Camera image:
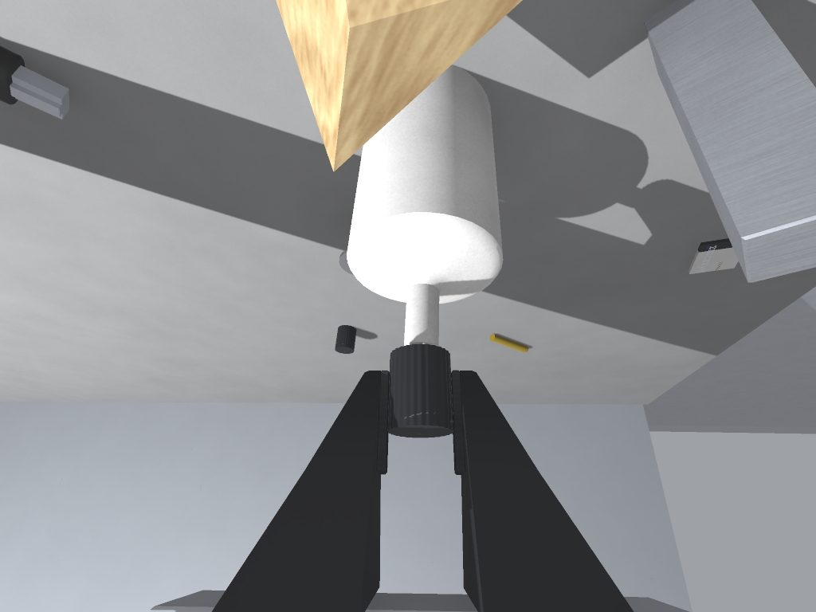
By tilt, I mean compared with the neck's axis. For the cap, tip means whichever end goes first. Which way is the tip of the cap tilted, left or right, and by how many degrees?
Left, 2.2 degrees
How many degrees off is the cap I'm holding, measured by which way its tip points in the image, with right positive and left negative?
-2.2°
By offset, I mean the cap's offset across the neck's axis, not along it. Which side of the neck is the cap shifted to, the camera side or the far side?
The camera side, 5.7 mm.
